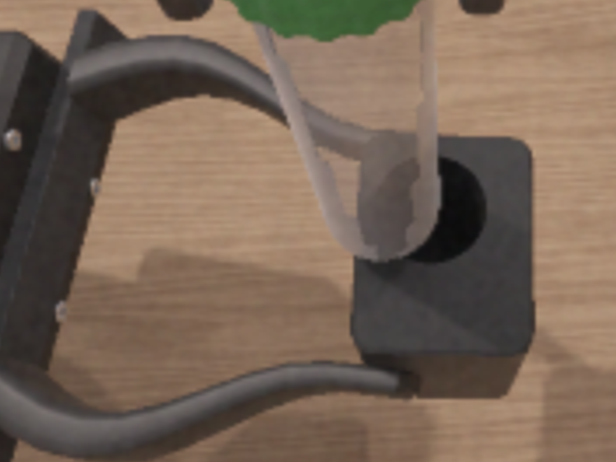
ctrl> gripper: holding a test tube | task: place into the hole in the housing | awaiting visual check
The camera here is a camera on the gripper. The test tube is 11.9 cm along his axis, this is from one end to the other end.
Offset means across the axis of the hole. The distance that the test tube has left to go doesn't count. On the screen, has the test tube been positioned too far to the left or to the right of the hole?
It has been positioned too far to the left.
